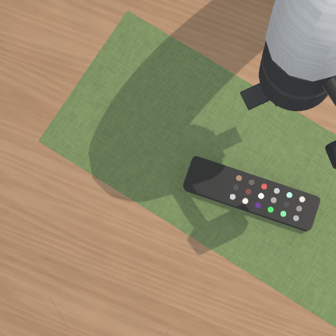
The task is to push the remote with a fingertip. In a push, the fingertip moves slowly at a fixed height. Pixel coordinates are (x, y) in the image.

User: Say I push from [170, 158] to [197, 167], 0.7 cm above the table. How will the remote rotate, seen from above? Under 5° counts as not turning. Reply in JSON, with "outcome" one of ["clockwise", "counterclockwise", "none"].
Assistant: {"outcome": "none"}
